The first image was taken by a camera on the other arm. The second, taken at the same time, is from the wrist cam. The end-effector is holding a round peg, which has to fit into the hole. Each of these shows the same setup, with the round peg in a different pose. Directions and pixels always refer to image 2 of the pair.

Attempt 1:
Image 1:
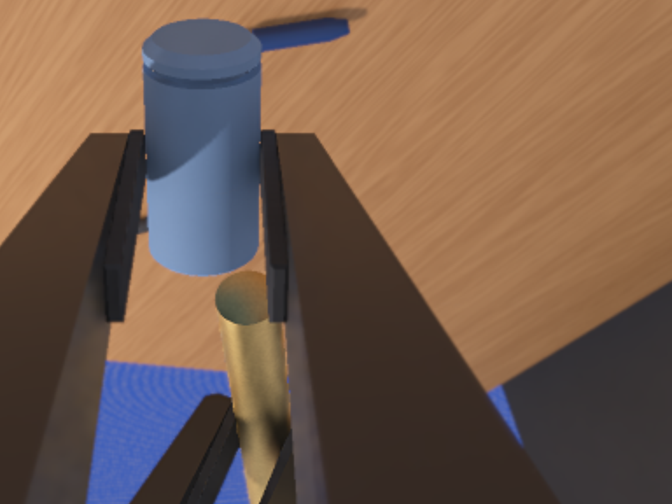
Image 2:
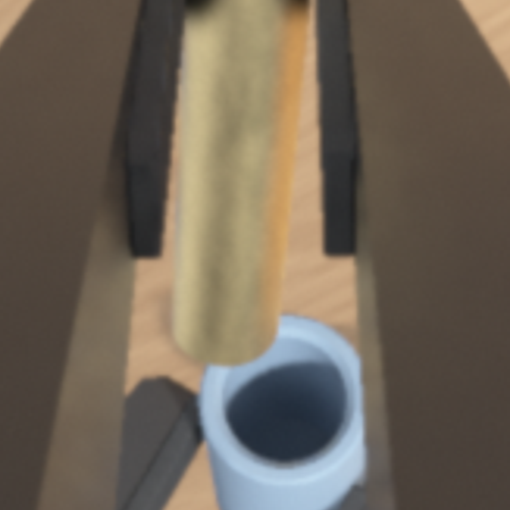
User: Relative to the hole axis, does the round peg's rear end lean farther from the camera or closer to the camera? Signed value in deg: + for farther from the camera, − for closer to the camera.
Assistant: 19

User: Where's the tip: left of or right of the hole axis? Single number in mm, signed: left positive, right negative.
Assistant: 5.6
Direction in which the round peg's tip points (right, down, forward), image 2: [-0.05, 0.79, 0.61]
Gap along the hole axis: 11.2 mm

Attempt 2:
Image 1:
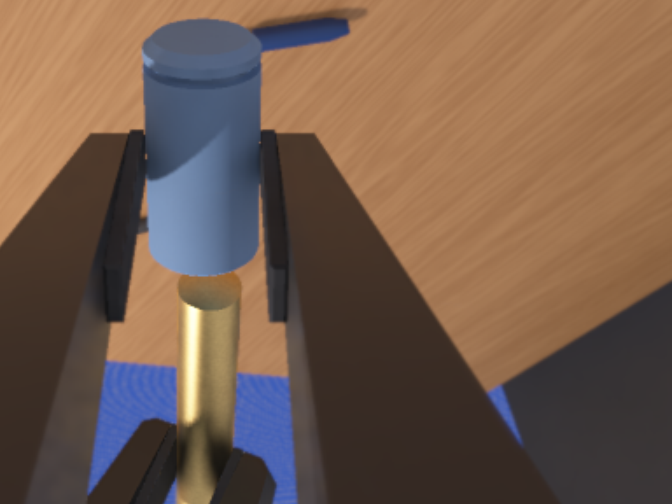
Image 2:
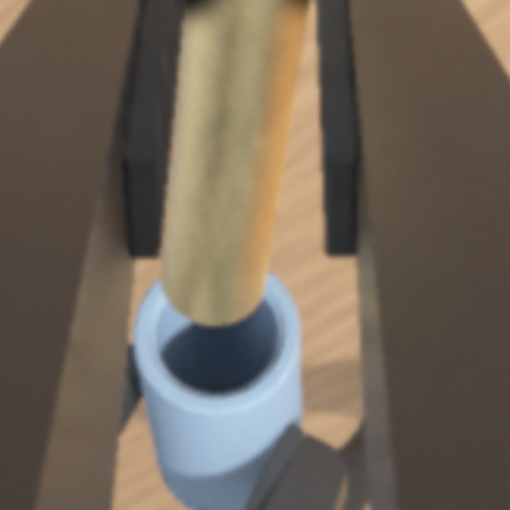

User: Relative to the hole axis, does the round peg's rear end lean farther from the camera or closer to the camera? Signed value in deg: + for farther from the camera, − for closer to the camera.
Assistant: 7

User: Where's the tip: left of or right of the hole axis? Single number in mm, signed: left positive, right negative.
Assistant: -0.2
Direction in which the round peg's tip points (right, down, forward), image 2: [-0.08, 0.72, 0.70]
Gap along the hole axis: 9.6 mm

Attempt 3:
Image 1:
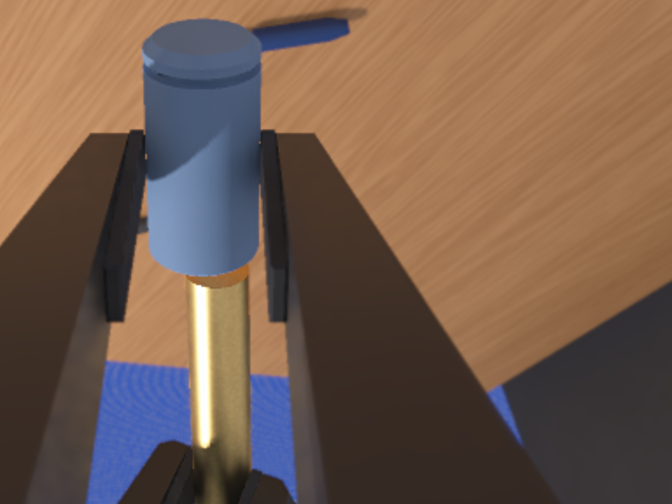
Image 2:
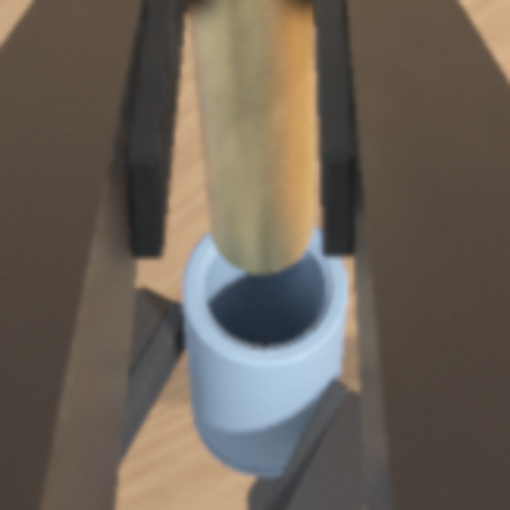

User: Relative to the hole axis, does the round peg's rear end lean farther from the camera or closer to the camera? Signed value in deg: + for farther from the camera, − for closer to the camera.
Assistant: 0

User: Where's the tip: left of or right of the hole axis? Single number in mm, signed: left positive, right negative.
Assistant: 0.4
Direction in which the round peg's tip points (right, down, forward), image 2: [0.03, 0.61, 0.79]
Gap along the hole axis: 7.0 mm

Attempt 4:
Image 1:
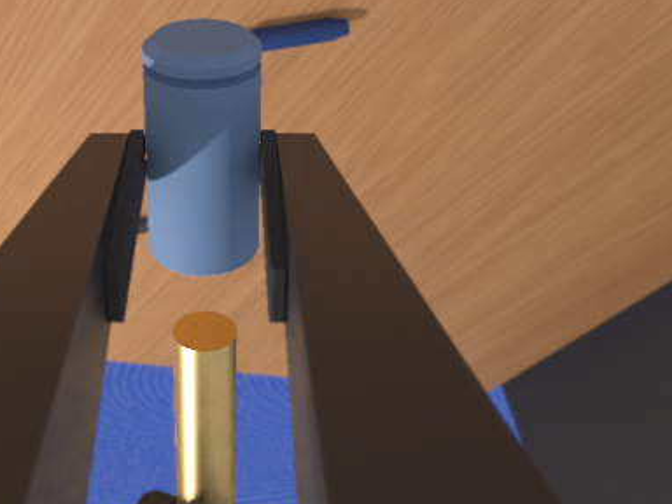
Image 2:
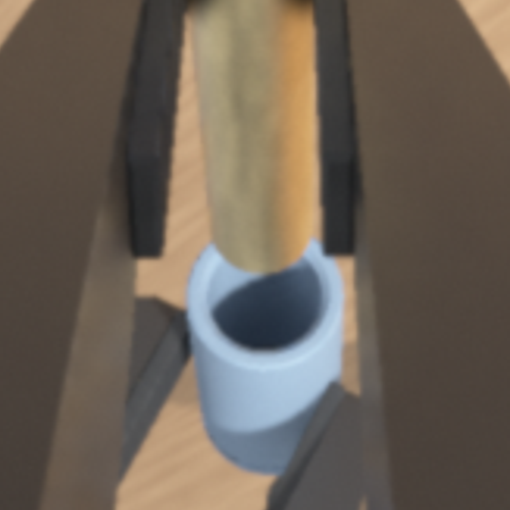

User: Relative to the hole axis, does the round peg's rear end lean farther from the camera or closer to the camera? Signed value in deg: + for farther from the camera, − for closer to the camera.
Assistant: 0

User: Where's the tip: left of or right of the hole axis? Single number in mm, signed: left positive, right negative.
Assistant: 0.0
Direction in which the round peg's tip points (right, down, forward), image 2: [0.03, 0.61, 0.79]
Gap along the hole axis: 17.7 mm

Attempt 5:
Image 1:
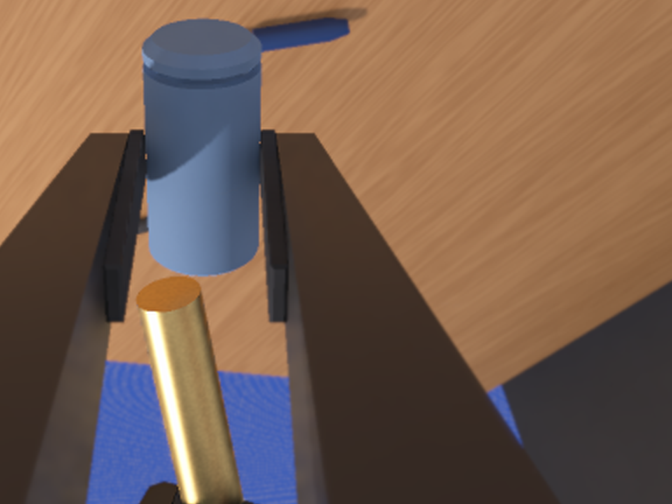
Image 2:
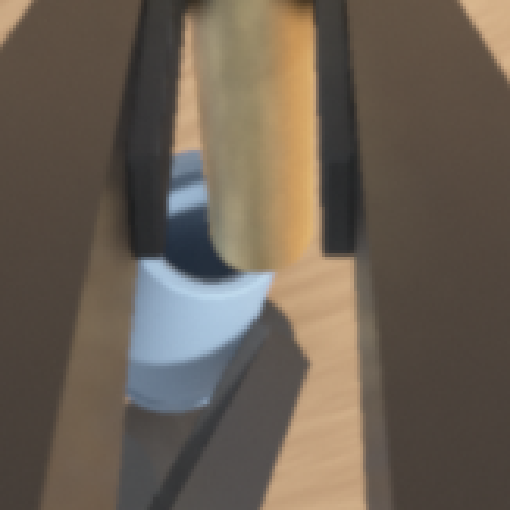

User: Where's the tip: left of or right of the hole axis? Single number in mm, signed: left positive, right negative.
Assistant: -5.7
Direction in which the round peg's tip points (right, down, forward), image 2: [0.03, 0.61, 0.79]
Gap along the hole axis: 8.7 mm

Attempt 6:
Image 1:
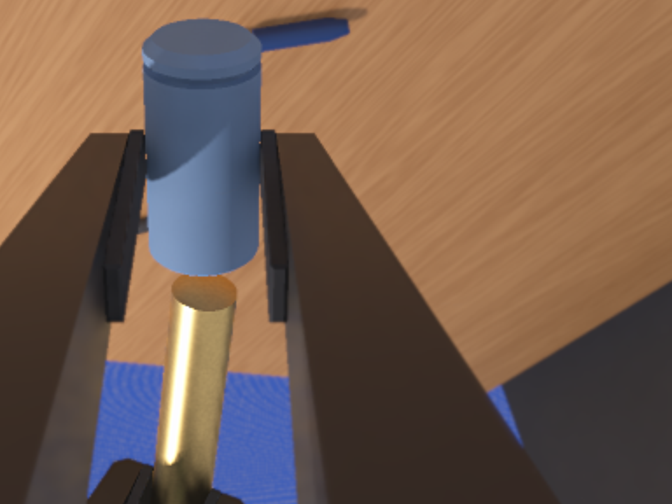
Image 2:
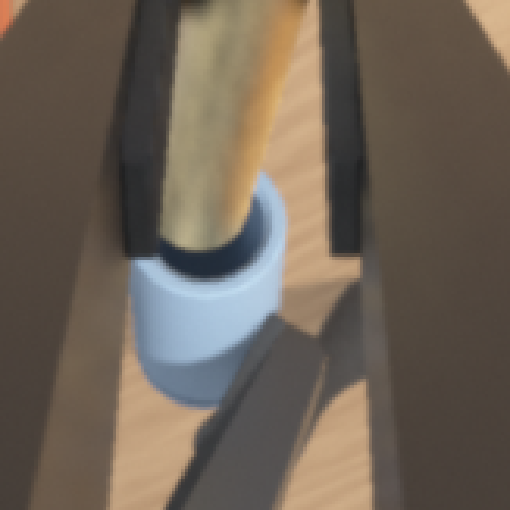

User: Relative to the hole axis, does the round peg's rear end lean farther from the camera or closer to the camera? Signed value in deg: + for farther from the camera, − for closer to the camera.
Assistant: -2

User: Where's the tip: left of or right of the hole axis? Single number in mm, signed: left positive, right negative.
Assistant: 0.9
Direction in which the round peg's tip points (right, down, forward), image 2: [-0.11, 0.56, 0.82]
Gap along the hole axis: 8.0 mm
